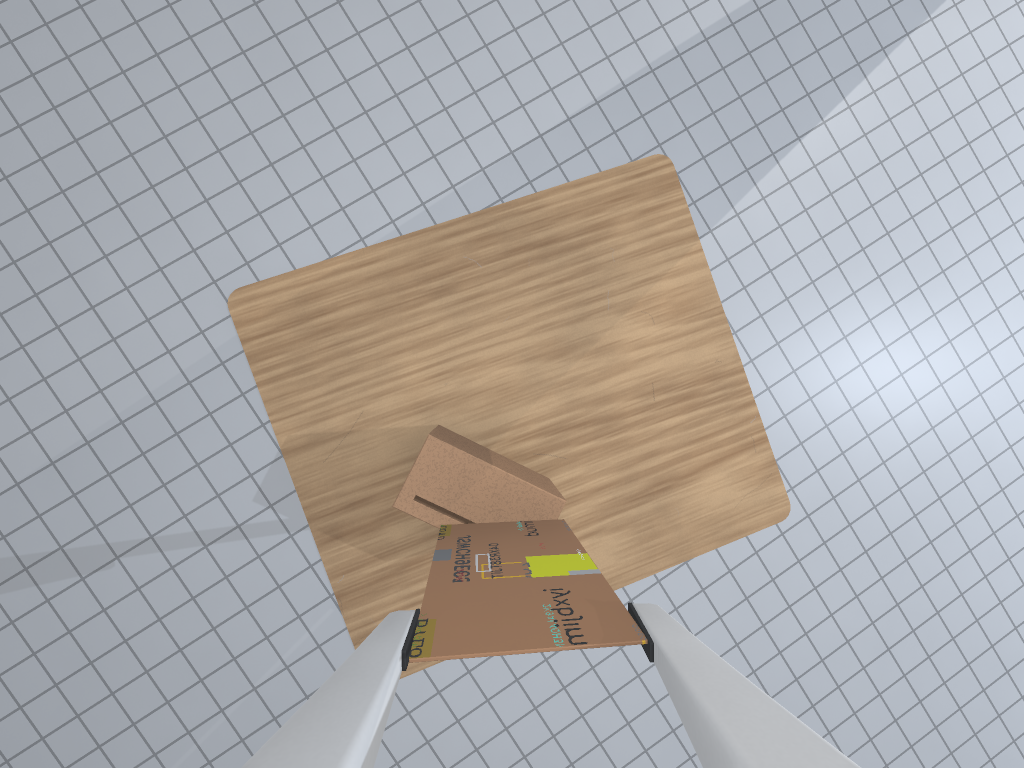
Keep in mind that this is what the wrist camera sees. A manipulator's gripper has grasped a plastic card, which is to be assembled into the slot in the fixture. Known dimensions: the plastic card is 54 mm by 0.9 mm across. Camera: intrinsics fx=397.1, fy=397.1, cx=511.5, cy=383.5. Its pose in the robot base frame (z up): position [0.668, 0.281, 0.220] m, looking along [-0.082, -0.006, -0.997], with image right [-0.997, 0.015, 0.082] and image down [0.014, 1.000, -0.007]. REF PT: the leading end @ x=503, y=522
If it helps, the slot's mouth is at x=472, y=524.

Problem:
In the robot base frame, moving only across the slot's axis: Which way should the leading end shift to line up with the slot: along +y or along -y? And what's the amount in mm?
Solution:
0 mm
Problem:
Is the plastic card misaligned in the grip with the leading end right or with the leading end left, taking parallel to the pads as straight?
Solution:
left
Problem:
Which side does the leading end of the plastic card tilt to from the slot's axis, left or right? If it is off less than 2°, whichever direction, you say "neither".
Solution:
neither
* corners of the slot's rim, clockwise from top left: x=415, y=495, x=529, y=548, x=526, y=553, x=413, y=500
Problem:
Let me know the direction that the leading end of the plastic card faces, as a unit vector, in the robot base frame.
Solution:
[0.01, 0.01, -1.00]
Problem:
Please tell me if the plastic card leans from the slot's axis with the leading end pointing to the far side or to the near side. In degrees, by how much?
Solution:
0.3° to the far side
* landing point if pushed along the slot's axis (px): x=503, y=522
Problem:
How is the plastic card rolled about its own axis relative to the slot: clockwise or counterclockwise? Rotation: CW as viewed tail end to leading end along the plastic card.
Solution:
counterclockwise
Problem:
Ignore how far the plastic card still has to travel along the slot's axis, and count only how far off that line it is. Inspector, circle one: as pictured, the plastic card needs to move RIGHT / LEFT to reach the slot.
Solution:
Left
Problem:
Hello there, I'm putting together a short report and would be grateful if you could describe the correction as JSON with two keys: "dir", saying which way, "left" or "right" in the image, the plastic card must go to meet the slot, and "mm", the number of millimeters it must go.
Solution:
{"dir": "left", "mm": 14}
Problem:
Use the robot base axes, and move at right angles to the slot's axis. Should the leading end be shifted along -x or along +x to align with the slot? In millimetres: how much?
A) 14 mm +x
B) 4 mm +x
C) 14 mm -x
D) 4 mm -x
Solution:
A
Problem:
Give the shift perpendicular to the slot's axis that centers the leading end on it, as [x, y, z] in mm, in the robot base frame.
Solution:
[13.7, 0.4, 0.0]
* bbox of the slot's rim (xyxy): [413, 495, 529, 553]
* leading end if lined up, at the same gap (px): x=471, y=525
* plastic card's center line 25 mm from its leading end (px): x=508, y=545
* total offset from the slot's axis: 14 mm
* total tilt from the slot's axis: 0.9°
